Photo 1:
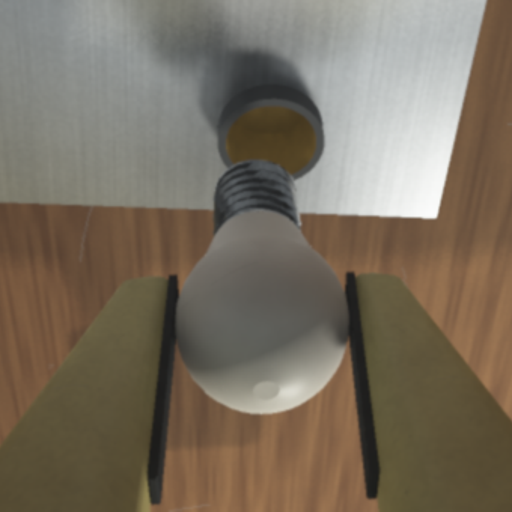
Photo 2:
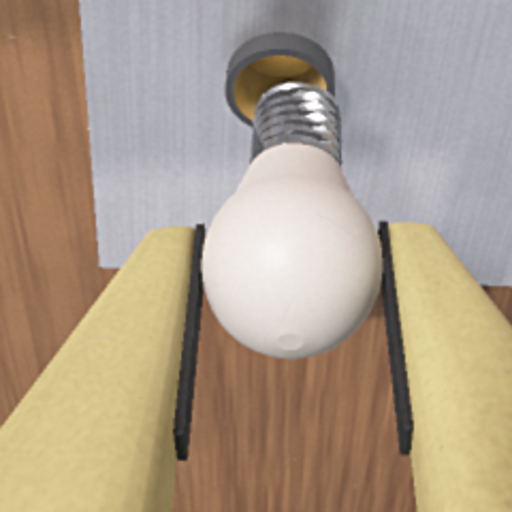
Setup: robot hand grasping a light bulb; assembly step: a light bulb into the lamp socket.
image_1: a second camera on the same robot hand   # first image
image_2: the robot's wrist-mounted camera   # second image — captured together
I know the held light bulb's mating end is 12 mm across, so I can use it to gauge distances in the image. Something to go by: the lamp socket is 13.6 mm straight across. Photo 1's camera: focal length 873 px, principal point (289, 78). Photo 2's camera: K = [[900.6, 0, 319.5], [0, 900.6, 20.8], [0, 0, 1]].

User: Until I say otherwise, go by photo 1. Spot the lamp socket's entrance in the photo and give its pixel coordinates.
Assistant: (271, 143)
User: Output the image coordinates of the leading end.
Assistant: (255, 190)
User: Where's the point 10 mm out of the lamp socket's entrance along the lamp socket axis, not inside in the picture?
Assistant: (273, 186)
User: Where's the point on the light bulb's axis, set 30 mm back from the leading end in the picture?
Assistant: (264, 352)
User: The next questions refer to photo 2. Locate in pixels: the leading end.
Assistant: (297, 112)
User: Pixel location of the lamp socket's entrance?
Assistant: (280, 92)
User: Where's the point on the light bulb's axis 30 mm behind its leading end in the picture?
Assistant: (291, 299)
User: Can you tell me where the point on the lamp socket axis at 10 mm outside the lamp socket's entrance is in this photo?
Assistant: (278, 140)
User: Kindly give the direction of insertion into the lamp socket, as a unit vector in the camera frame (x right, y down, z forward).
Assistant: [-0.02, -0.58, 0.82]
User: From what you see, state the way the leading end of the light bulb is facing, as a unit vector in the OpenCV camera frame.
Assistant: [0.00, -0.60, 0.80]
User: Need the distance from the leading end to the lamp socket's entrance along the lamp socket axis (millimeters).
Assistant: 7.6 mm
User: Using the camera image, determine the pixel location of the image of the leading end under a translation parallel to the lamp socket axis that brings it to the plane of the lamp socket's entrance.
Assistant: (297, 77)
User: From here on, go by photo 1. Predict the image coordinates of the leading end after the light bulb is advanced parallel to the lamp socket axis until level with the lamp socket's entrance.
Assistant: (254, 158)
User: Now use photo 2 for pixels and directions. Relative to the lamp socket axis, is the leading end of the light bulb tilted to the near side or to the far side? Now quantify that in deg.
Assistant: near side, 2°
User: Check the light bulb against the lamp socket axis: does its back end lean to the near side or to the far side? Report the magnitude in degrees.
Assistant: far side, 2°
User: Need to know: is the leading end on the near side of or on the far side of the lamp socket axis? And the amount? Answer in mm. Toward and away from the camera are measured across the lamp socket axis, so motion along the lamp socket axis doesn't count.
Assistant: near side, 2.8 mm
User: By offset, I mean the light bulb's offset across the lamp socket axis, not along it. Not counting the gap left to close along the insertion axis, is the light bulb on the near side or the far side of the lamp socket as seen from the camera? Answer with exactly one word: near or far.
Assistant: near
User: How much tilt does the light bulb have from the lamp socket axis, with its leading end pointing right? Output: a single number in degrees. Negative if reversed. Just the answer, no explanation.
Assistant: 1
